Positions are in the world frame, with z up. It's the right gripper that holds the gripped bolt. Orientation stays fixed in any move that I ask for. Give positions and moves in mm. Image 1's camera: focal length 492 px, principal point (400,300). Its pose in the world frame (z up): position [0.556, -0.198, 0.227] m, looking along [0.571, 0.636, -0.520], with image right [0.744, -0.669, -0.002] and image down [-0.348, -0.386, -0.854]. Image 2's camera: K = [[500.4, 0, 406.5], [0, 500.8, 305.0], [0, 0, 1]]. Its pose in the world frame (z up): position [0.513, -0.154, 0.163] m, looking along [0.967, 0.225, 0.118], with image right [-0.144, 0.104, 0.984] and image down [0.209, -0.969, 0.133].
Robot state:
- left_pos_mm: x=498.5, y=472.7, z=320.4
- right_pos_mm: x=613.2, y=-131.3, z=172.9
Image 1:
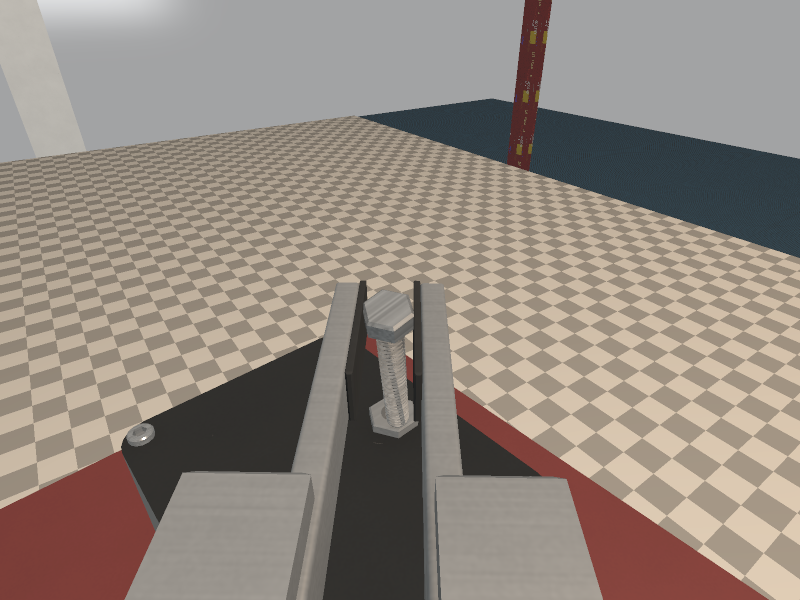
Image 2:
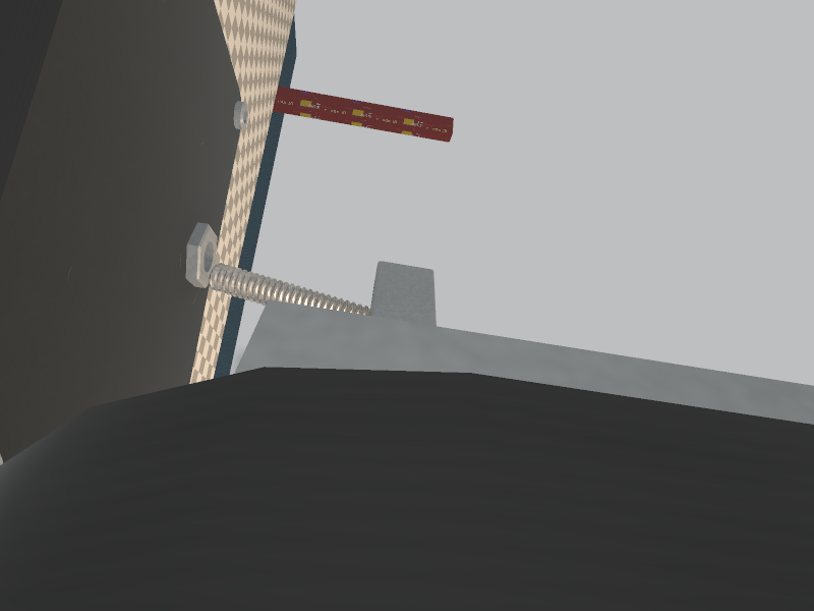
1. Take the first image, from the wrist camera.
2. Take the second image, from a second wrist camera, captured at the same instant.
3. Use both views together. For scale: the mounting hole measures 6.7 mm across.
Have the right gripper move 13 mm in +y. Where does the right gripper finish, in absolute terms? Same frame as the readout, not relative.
x=613.2, y=-118.3, z=172.9

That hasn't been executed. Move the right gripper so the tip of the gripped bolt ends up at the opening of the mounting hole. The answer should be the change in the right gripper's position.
x=2.5, y=4.6, z=-3.0
